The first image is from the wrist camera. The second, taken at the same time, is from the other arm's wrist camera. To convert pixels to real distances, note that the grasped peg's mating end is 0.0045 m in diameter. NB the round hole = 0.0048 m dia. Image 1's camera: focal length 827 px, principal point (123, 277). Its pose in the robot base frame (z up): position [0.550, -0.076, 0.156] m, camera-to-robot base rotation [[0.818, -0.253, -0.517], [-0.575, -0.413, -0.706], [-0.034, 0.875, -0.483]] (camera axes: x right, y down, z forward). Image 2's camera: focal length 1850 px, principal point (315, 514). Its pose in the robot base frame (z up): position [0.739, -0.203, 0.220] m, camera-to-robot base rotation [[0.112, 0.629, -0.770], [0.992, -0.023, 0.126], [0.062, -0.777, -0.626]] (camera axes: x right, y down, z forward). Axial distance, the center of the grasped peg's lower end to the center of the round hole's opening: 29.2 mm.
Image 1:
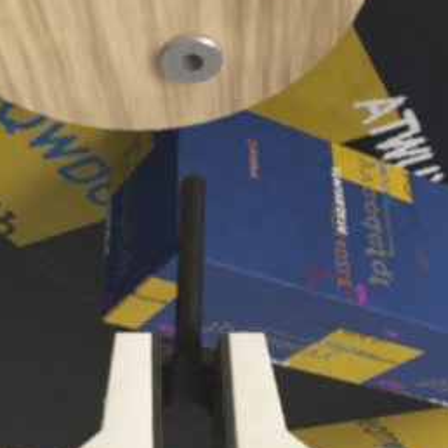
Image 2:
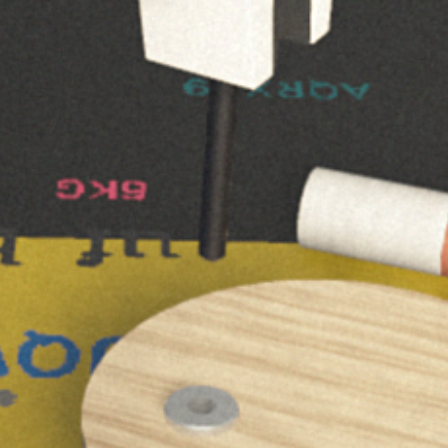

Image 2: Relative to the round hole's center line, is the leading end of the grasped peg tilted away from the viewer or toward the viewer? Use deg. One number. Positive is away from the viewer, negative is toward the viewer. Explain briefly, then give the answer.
If it were straight, the grasped peg would be seen about 59° from end-on
It's seen about 60° from end-on
Its rear end leans 60 - 59 = 1° away from the viewer, so its leading end points toward the viewer
Answer: -1
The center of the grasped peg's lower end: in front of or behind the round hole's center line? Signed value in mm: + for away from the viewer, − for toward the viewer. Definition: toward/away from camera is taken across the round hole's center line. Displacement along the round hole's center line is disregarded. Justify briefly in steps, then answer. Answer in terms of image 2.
Image 2: leading end at (211, 257), round hole at (201, 405)
Image 1: leading end at (193, 179), round hole at (192, 62)
Let g be the gap along the axis, d the offset away from image 2's camera, and s the offset to the right in image 2
s ≈ 0.9 mm
In image 2 it looks 23.4 mm out along the axis: 0.81 g + 0.58 d = 23.4
In image 1 it looks 0.1 mm across the axis (right is positive): -0.9 d - 0.44 s = 0.1
Solving: g = 29.3 mm, d = -0.6 mm
Answer: -0.6
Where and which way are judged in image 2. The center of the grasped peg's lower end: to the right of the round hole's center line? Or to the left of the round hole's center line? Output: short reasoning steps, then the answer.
Leading end at (211, 257), round hole at (201, 405)
Gap along the axis ≈ 29.2 mm
Pushed straight in, it lands at (206, 407)
Its miss has a component of 5.4 px to the right
Scale that way ≈ 5.98 px/mm
Offset = 5.4 / 5.98 = 0.9 mm
Answer: right
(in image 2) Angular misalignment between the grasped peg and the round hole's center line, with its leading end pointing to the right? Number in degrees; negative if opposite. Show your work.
Leading end at (211, 257)
20 mm back along its center line: (219, 141)
If it were straight, that would be at (215, 142)
The difference has a component of 4.8 px to the right
At about 6.64 px/mm, that's 4.8 / 6.64 = 0.7 mm
Its rear end leans asin(0.7 / 20) = 2° that way, so its leading end points to the left
Answer: -2
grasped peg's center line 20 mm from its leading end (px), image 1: (190, 274)
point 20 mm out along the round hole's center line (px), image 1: (192, 142)
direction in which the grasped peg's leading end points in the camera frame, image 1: [0.07, -0.86, 0.50]
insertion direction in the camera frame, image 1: [0.03, -0.87, 0.48]
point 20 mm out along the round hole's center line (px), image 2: (204, 304)
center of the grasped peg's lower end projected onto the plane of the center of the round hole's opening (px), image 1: (192, 59)
